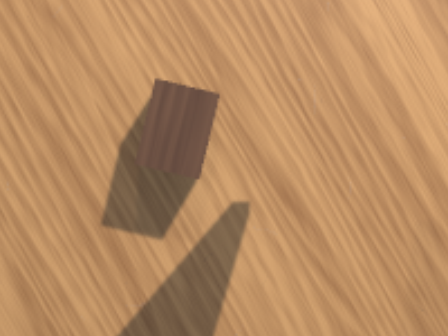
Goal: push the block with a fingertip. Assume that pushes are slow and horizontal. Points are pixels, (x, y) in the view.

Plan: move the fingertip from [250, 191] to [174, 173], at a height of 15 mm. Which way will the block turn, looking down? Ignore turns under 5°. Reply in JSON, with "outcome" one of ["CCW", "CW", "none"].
{"outcome": "CW"}
